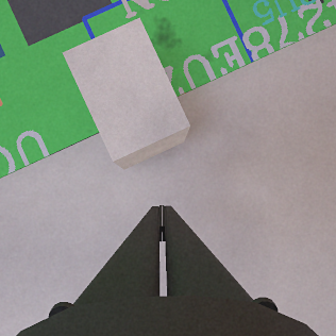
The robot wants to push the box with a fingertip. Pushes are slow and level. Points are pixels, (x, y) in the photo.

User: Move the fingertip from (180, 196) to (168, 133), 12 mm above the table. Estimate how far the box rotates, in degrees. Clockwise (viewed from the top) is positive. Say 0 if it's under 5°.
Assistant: -10
